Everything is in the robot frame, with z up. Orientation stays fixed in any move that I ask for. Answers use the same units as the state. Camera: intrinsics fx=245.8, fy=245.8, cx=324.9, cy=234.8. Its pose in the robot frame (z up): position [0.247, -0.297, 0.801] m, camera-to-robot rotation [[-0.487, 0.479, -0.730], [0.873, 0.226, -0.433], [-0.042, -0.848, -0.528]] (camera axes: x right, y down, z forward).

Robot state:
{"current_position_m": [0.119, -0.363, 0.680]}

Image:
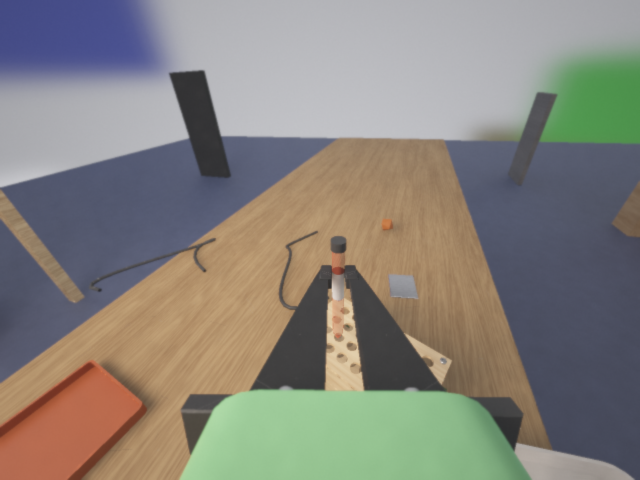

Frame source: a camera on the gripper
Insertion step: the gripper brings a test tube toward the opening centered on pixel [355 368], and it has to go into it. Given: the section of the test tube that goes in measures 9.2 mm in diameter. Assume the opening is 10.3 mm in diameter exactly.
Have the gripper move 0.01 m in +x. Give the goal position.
[0.129, -0.363, 0.680]
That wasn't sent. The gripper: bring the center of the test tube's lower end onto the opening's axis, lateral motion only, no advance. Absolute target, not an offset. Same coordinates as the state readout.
[0.131, -0.340, 0.680]
